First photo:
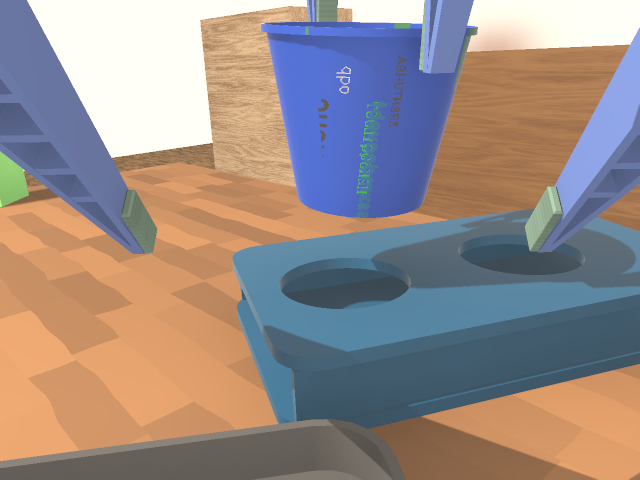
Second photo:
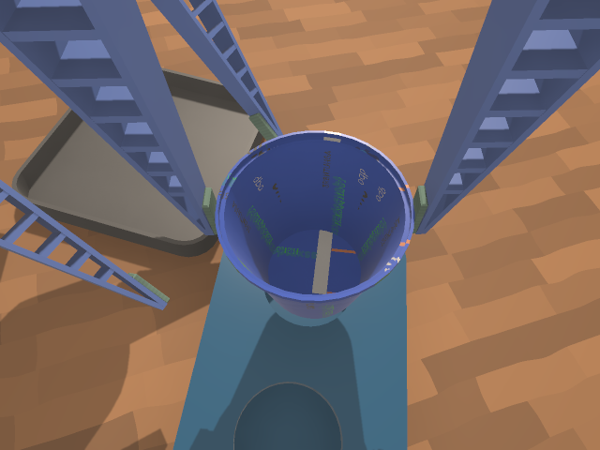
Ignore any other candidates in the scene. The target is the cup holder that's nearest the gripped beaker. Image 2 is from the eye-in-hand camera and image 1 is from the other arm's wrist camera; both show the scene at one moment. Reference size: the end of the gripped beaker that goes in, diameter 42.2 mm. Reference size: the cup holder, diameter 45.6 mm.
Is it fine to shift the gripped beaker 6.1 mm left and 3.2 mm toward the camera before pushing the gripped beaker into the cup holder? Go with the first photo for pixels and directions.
Not yet. Tilt the gripped beaker's back end 3° left and 5° away from the camera, pivoting on its bottom. Then make that move, and slide it straight in.
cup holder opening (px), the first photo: (344, 280)
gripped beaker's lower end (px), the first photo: (360, 195)
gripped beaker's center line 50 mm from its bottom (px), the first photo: (367, 37)
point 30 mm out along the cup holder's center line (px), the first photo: (342, 196)
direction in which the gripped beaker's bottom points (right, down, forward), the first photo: [-0.01, 0.92, 0.39]
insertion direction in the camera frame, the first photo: [0.04, 0.95, 0.31]
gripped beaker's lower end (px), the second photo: (314, 271)
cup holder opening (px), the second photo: (308, 282)
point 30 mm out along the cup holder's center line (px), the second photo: (314, 256)
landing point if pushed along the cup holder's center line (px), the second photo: (308, 294)
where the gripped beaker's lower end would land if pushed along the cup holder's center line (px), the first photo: (361, 276)
